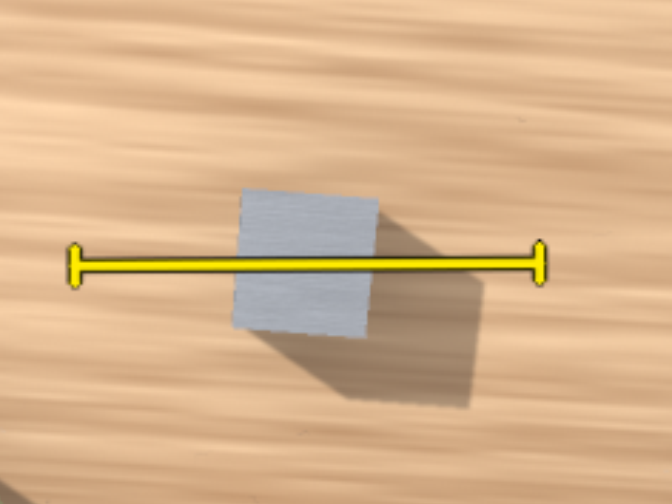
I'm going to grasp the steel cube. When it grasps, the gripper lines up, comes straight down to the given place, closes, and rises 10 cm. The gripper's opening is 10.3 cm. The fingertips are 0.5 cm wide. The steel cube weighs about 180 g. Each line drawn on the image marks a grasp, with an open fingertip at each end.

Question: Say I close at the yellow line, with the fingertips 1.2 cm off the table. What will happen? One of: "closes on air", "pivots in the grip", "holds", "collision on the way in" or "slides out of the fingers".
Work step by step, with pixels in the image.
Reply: Open fingertips: (74, 265) and (539, 263)
Way in: clear.
The fingers overlap it by 1.6 cm from their tips.
Width at the pads: 2.8 cm
Once gripped, the pads press on it head-on.
Weight: about 180 g
Center of mass: (301, 263), 0.1 cm horizontally from the middle of where it's gripped
The pads can hold that.
Answer: holds
